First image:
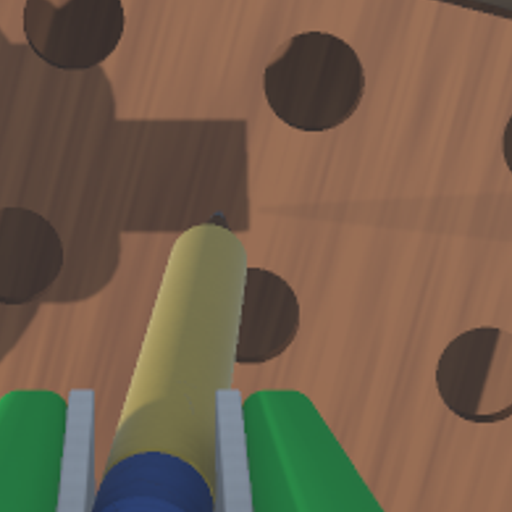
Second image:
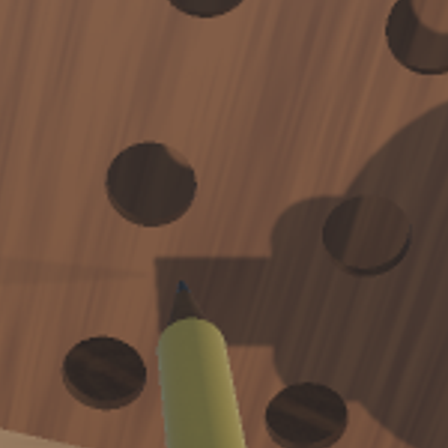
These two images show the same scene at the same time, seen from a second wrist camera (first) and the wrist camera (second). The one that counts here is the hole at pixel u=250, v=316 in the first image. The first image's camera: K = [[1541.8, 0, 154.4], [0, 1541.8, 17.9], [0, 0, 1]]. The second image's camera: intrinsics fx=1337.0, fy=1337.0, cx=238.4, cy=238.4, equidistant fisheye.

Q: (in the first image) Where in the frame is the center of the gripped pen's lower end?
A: (219, 214)

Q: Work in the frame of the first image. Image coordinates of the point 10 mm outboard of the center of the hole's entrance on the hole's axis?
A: (254, 336)

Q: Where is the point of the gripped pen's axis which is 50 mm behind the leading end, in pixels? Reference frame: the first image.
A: (194, 325)

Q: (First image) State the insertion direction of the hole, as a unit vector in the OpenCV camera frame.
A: [0.00, -0.10, 0.99]

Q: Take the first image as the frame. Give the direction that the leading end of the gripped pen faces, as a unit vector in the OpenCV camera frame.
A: [0.10, -0.14, 0.99]

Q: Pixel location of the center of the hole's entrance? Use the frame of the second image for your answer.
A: (150, 185)

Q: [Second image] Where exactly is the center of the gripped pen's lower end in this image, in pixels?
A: (181, 283)

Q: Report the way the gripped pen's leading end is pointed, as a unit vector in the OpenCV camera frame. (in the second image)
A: [-0.10, -0.38, 0.92]

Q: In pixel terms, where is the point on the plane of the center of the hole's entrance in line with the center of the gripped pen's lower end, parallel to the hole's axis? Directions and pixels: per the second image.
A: (182, 275)

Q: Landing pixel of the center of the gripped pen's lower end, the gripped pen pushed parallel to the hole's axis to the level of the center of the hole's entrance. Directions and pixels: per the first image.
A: (218, 209)

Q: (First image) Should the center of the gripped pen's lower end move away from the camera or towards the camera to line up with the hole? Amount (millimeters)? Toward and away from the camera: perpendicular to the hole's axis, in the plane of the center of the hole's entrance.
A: Away, 17.3 mm

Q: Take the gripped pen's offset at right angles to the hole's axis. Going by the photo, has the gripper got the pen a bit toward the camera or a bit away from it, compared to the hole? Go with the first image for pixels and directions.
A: A bit toward the camera, 17.3 mm.

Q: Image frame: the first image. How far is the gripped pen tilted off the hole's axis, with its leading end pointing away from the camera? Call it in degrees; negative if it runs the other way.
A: -1

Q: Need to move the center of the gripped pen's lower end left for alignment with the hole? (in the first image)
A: No

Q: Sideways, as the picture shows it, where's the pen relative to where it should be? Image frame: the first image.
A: Too far left

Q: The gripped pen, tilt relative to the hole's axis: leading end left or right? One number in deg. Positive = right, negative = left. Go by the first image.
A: 6

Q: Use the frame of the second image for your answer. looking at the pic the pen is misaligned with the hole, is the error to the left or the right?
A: to the right

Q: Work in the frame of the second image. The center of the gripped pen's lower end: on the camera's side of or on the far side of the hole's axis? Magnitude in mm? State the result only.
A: Far side, 15.9 mm

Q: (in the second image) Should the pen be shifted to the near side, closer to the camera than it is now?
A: Yes
